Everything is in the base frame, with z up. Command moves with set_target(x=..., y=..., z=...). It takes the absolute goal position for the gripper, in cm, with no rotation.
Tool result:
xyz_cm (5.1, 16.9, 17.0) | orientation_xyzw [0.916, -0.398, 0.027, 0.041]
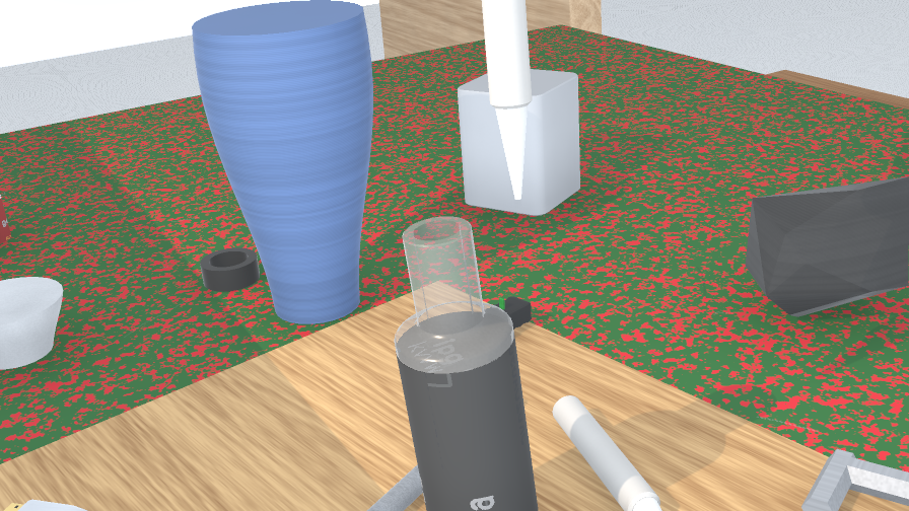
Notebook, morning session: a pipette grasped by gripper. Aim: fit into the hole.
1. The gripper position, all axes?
(5.1, 16.9, 17.0)
